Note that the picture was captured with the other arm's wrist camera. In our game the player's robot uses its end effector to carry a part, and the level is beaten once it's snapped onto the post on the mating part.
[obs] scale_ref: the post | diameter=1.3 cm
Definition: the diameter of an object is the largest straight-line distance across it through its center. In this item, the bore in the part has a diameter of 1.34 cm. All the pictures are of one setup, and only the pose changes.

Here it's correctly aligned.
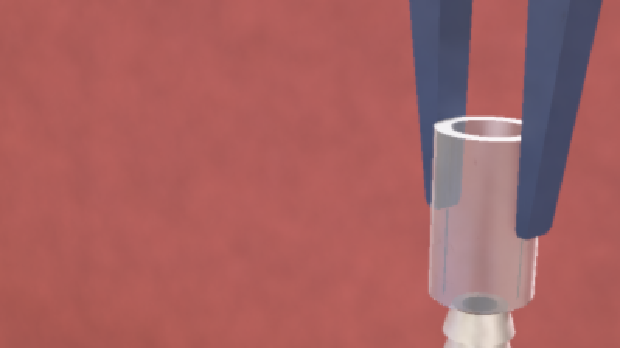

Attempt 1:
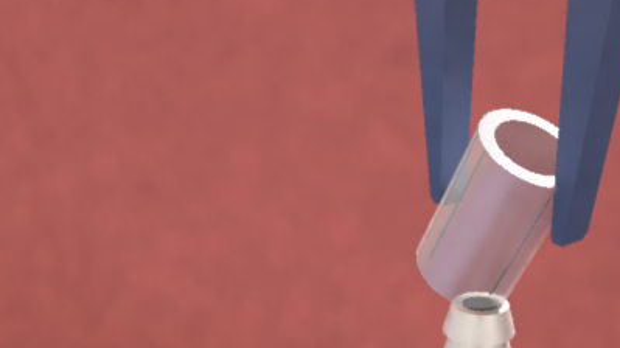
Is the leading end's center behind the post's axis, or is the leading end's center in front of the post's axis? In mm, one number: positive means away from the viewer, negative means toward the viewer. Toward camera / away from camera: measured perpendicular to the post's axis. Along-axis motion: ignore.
4.3

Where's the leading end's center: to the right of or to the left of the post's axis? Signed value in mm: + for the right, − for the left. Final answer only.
-3.2

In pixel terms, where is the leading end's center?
(464, 269)

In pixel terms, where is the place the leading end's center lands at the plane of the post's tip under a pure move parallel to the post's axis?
(462, 293)

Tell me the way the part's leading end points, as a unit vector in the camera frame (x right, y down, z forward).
[-0.37, 0.67, 0.64]

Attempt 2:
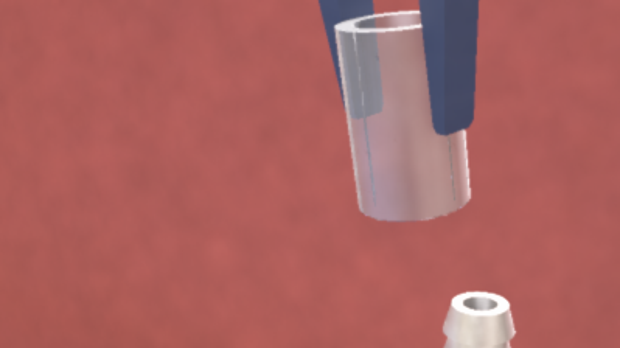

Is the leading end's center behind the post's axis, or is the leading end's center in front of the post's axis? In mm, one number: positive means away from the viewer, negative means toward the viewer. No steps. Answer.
-3.5

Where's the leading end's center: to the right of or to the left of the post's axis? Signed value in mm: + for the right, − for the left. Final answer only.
-12.0

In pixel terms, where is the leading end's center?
(414, 201)

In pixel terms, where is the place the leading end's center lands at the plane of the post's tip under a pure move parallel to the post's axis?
(411, 308)

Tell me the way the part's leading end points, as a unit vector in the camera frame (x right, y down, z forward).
[0.08, 0.91, 0.40]

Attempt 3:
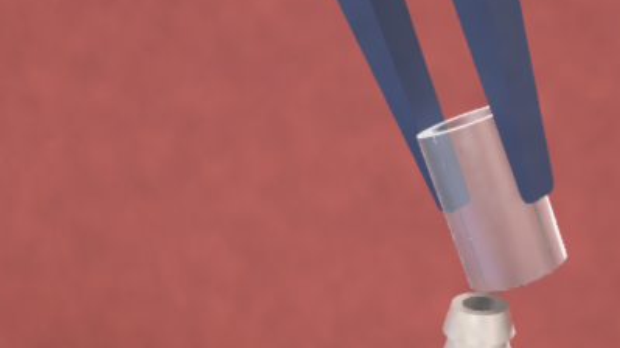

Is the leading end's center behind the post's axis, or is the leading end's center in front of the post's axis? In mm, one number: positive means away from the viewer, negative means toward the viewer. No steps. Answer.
7.8

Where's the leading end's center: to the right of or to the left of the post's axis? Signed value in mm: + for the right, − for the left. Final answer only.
6.5

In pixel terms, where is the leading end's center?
(518, 271)

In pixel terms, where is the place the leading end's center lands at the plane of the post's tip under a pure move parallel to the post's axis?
(517, 289)

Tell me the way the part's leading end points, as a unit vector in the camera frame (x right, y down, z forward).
[0.33, 0.91, 0.25]

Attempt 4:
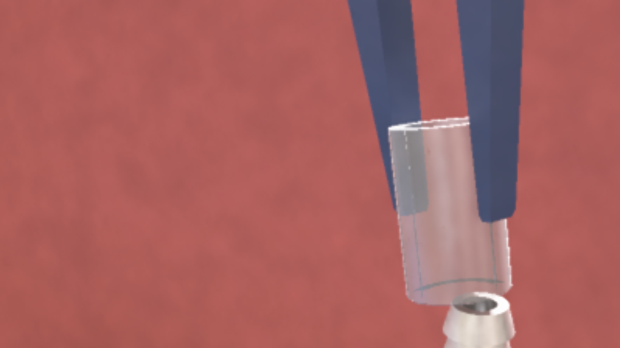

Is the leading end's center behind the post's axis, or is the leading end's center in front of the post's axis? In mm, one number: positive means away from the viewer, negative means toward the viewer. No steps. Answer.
-0.6

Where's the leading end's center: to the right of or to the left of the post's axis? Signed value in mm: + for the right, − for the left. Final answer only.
-3.8

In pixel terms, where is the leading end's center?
(459, 291)

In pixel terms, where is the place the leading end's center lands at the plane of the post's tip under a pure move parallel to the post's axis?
(458, 303)

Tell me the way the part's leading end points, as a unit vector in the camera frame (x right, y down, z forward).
[0.09, 0.97, 0.22]

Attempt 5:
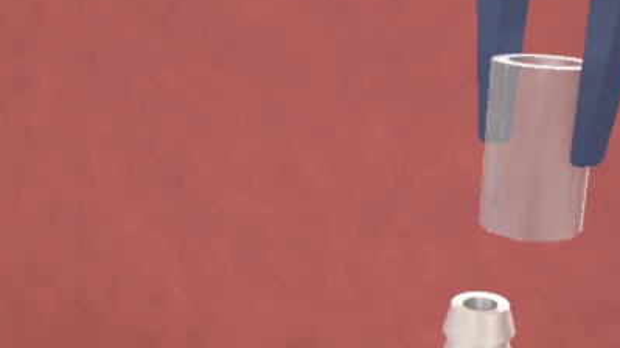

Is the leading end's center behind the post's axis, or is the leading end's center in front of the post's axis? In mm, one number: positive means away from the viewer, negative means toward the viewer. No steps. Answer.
8.8

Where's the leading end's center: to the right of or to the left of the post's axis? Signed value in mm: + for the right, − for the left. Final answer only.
8.0

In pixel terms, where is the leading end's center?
(530, 226)

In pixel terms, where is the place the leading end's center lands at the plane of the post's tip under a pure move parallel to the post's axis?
(525, 287)

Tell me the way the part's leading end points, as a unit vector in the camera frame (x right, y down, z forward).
[-0.06, 0.94, 0.33]

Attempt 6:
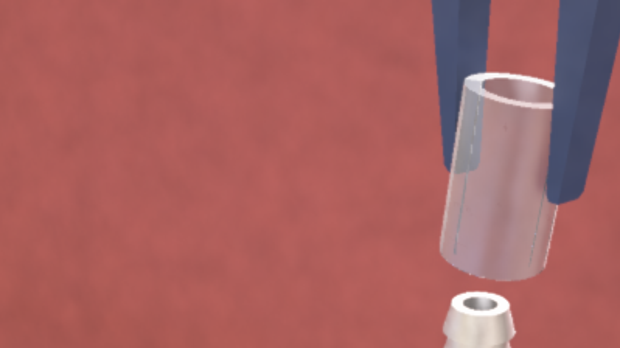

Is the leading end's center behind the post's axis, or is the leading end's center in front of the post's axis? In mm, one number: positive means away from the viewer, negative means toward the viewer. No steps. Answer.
-1.1

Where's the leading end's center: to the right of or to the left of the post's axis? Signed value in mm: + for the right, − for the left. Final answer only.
1.6

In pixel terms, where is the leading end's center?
(492, 256)

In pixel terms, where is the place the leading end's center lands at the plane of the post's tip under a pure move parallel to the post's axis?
(489, 306)

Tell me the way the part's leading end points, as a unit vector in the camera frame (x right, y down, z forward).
[-0.14, 0.89, 0.43]

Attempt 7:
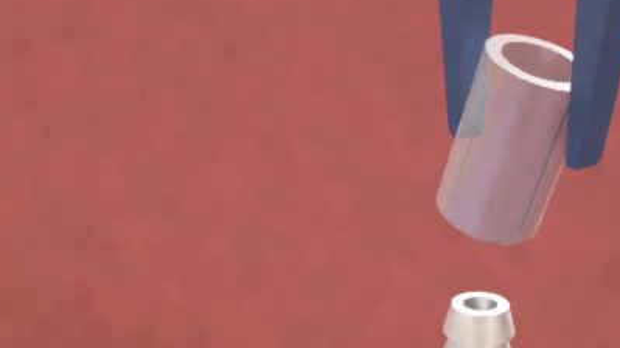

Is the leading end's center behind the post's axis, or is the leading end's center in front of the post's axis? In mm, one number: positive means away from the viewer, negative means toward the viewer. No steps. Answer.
4.2

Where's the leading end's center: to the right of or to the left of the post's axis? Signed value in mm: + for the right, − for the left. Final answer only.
0.3

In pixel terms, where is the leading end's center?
(486, 213)

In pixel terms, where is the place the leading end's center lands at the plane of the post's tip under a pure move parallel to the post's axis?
(482, 294)

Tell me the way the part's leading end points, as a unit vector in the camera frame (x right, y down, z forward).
[-0.27, 0.78, 0.56]
